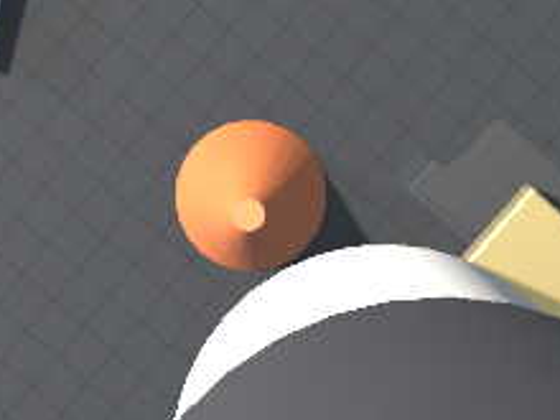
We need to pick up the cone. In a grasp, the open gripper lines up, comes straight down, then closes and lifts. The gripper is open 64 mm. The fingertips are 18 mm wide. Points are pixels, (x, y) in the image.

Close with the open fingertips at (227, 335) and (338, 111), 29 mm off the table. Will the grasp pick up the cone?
Yes.
